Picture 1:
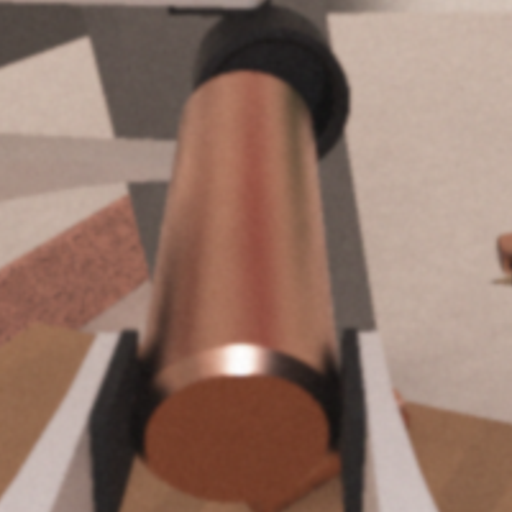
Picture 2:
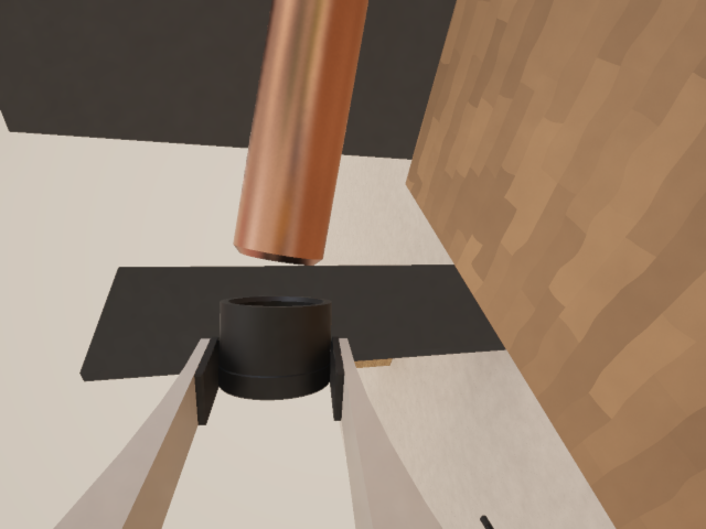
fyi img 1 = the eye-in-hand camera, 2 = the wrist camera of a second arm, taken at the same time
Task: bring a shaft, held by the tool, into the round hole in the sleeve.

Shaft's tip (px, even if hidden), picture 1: (246, 126)
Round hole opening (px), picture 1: (274, 104)
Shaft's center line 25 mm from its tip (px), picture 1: (245, 196)
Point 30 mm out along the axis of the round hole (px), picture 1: (289, 155)
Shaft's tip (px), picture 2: (277, 258)
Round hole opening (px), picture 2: (277, 300)
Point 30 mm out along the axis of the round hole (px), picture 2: (279, 199)
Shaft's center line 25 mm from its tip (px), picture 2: (292, 169)
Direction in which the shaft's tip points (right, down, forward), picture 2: [-0.18, 0.98, 0.07]
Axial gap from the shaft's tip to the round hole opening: 12.5 mm
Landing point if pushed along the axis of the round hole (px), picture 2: (276, 303)
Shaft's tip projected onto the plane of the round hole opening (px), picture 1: (243, 107)
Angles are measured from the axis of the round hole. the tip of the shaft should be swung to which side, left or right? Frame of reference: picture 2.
right
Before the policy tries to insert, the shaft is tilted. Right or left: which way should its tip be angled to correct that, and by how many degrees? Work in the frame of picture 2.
Right, 8 degrees
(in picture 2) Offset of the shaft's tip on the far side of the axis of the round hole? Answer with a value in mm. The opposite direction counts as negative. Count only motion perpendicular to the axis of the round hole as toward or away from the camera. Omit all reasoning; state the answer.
-6.3
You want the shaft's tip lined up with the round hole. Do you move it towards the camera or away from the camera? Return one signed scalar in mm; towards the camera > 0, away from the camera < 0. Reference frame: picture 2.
-6.3
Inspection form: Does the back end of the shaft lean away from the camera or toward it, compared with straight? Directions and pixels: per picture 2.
The back end leans 5° toward the camera.
